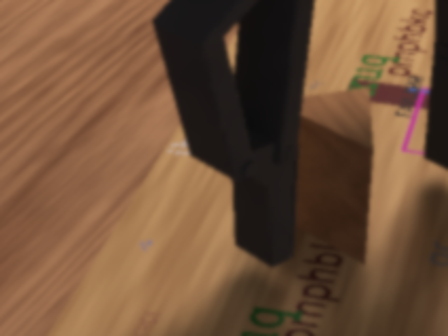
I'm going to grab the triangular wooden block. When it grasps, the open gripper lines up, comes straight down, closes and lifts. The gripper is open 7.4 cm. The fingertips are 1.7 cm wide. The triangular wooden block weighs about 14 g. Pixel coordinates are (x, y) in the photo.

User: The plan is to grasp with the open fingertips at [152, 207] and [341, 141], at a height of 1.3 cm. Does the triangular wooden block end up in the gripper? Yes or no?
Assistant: No
